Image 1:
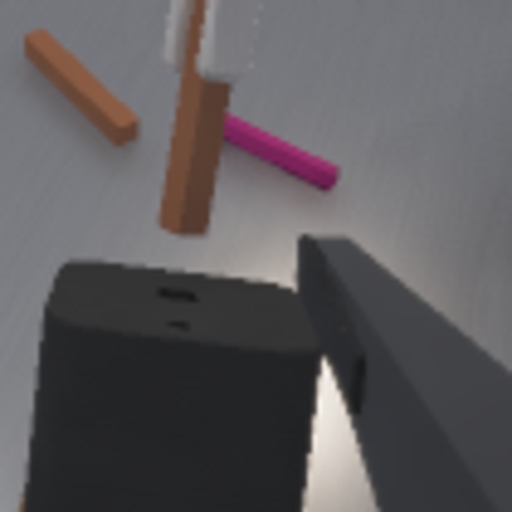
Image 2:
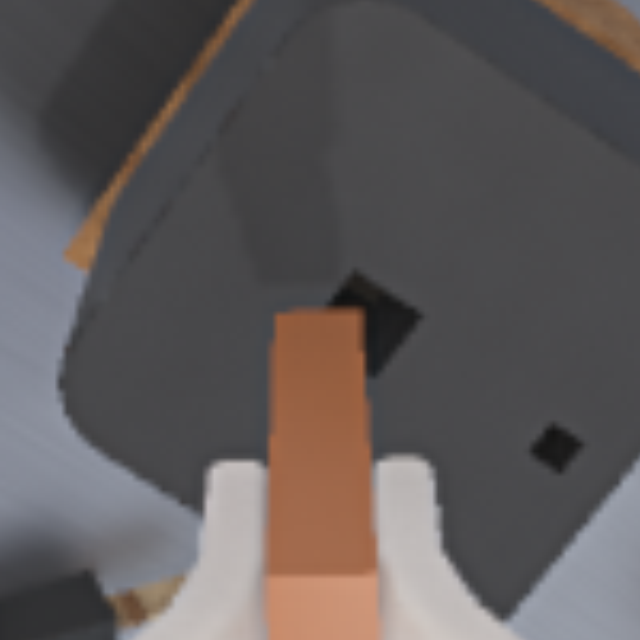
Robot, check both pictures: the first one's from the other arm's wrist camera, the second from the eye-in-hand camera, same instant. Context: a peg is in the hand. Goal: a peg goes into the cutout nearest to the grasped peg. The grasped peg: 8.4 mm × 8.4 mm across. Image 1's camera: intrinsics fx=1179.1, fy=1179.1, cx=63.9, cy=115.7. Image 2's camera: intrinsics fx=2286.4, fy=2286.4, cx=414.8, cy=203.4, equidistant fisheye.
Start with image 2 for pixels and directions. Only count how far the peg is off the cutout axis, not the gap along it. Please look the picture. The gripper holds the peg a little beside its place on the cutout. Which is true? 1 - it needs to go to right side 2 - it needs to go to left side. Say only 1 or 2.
1
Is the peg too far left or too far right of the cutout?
left
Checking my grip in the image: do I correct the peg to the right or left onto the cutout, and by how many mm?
Right, 4.7 mm
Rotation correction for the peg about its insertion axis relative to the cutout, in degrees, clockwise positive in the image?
+35
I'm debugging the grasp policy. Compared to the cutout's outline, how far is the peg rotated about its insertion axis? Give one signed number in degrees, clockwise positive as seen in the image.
-35°
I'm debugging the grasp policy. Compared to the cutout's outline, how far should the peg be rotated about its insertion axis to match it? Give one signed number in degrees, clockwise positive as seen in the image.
35°
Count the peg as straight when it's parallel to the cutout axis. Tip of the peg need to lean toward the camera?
Yes
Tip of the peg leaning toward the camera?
No
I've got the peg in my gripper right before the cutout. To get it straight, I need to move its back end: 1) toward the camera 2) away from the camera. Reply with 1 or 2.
2
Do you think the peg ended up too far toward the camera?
Yes
